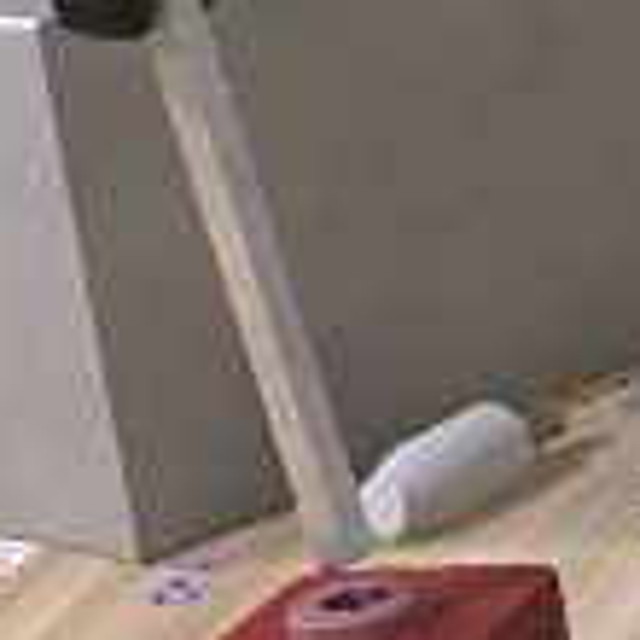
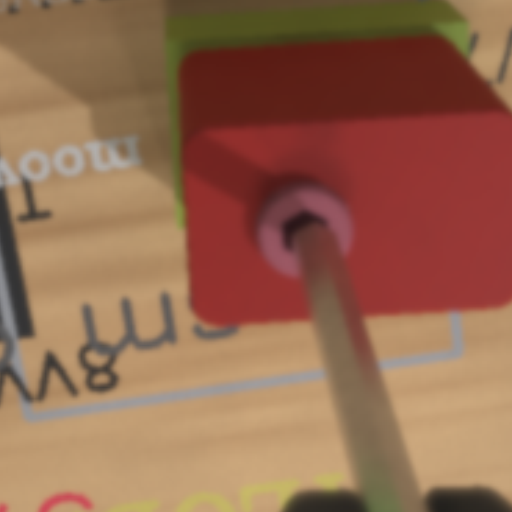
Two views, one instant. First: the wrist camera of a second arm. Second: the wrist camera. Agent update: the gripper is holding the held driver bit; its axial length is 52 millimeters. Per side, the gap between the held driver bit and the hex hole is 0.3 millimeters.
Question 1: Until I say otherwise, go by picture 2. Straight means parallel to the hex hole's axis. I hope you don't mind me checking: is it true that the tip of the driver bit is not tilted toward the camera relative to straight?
No
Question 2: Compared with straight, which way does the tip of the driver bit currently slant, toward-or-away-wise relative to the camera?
Toward the camera
